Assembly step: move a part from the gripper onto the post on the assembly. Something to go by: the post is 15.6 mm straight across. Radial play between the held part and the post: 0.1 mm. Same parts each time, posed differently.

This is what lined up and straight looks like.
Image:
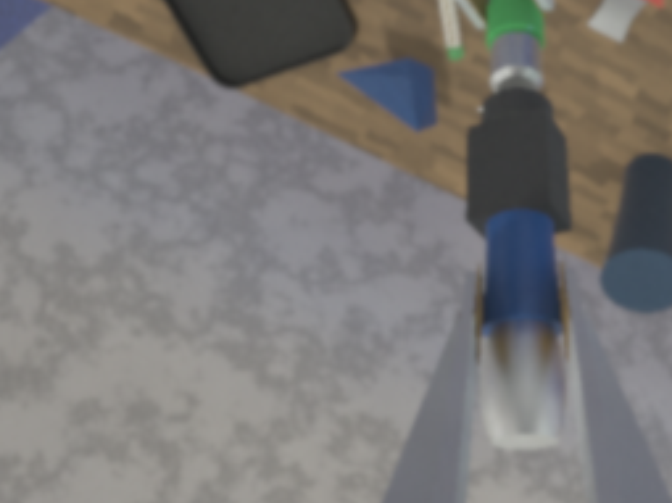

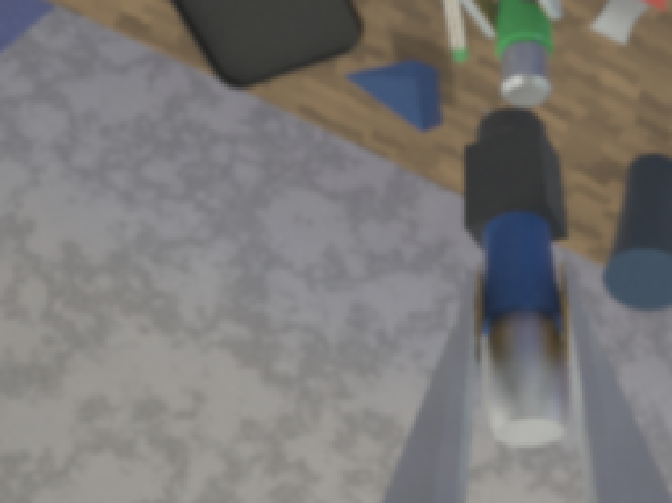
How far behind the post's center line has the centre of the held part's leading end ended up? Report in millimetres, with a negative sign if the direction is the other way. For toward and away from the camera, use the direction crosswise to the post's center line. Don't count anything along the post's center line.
2.4

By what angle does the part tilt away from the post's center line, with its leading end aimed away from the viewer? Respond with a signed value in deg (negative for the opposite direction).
10

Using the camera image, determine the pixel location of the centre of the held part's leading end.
[510, 131]

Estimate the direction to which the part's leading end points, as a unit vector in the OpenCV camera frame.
[-0.06, -0.83, 0.55]

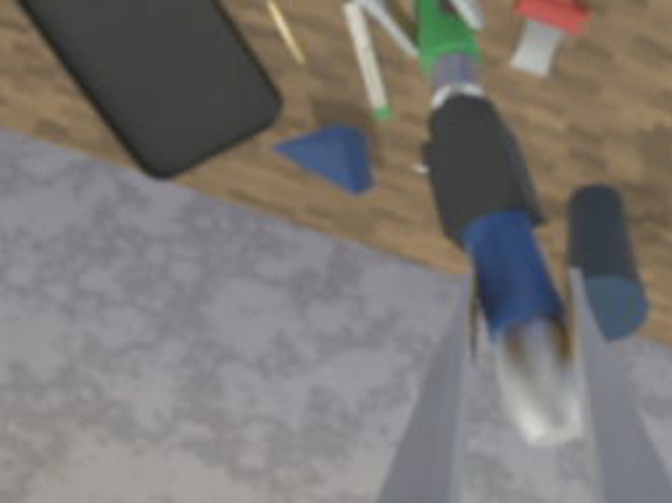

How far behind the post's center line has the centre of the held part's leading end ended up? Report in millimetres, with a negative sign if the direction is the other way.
0.0

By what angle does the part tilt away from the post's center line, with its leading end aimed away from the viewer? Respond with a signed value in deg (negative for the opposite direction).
-4

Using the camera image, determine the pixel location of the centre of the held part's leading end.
[461, 118]

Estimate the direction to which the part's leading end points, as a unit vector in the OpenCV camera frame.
[-0.28, -0.87, 0.40]
